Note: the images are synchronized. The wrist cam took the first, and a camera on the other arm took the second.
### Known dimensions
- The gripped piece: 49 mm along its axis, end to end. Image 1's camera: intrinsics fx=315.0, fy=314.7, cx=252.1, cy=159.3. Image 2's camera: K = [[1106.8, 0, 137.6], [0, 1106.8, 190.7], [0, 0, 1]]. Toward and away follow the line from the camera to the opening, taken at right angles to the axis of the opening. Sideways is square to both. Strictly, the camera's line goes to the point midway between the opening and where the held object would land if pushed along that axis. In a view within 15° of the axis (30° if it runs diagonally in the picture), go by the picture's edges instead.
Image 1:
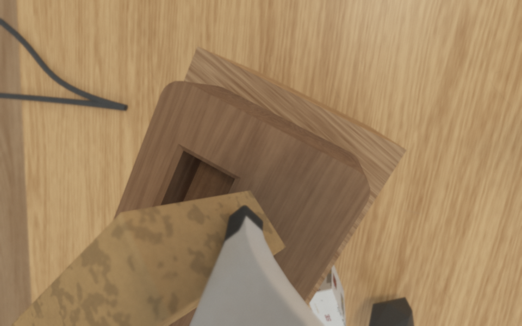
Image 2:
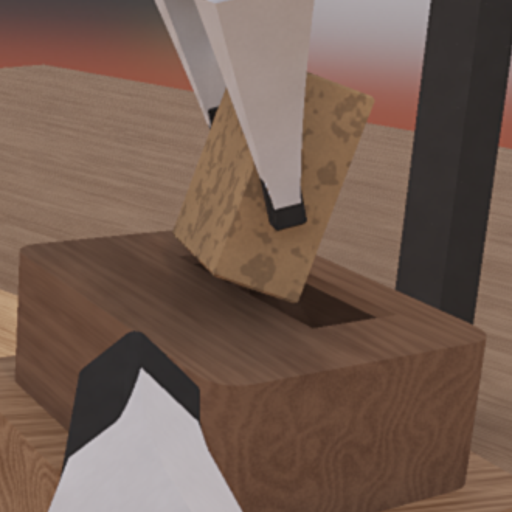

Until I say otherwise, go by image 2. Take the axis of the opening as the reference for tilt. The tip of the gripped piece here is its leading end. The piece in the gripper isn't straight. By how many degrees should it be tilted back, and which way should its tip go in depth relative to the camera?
10.8°, tip away from the camera

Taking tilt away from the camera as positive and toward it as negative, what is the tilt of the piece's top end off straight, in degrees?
+10.8°

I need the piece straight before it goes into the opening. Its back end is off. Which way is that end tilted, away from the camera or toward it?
Away from the camera.

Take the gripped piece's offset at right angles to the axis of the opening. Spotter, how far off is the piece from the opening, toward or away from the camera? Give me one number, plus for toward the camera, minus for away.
+11.4 mm

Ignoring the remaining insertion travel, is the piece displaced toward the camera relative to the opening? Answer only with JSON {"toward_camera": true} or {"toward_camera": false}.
{"toward_camera": true}

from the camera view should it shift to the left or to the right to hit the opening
to the right

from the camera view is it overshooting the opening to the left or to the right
to the left

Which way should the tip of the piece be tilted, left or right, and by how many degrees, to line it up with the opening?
Right, 15.3 degrees

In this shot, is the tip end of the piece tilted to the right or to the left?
It's tilted to the left.

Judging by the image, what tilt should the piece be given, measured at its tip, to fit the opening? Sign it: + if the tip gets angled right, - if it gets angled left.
15.3°
